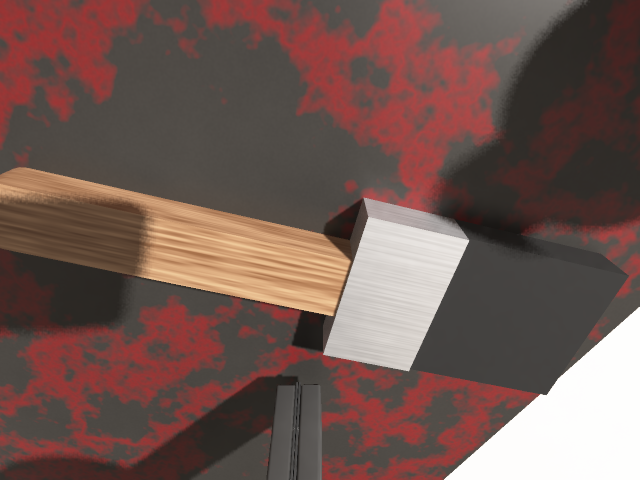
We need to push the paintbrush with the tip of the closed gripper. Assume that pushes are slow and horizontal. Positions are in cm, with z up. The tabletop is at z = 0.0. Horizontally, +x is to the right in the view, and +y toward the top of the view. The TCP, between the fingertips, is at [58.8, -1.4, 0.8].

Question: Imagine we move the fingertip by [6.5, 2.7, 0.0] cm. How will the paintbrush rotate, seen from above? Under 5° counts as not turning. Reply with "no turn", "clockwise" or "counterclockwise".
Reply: counterclockwise

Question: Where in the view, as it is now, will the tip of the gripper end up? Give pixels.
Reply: [518, 331]

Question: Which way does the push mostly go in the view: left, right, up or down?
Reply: right
